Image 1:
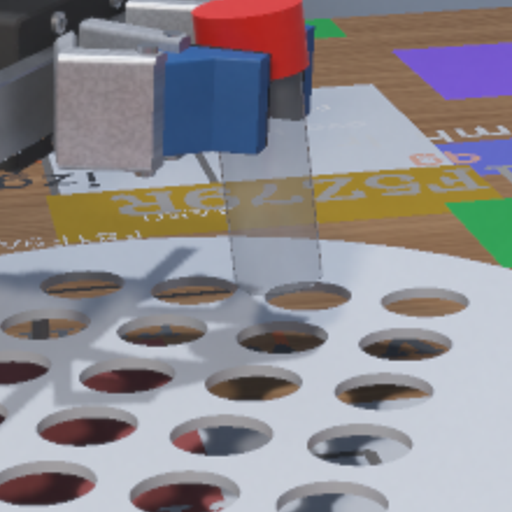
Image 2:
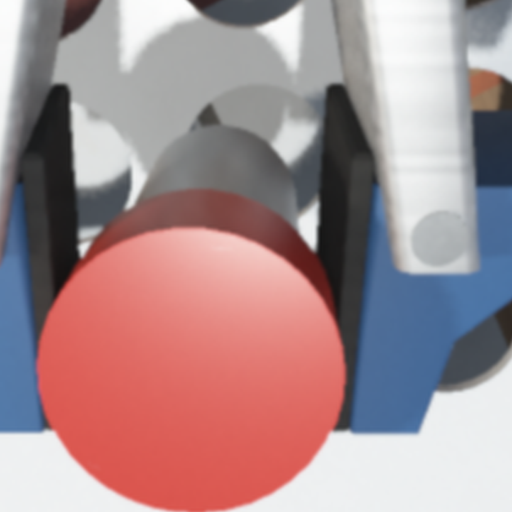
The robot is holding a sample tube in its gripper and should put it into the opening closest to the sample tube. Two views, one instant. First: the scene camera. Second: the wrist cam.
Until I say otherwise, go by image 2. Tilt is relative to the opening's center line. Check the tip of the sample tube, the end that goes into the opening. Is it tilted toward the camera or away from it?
Away from it
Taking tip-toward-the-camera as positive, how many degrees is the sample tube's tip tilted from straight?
-5 degrees
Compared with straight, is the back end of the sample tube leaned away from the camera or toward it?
Toward the camera
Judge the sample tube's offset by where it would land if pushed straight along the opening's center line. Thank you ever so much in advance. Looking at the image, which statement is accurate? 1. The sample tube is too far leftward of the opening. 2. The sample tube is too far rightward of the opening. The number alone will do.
1
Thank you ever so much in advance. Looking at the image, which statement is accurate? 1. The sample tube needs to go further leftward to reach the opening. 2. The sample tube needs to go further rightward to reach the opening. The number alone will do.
2
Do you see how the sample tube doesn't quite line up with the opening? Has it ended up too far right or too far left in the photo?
It's ended up too far left.
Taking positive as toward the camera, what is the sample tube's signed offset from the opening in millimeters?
-1.1 mm
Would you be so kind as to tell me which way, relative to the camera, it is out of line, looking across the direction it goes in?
Away from the camera
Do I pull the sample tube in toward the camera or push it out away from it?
Pull it in toward the camera, 1.1 mm.
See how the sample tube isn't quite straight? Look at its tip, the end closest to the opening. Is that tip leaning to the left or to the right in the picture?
Right
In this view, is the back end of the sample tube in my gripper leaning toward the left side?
Yes
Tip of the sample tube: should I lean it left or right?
Left.
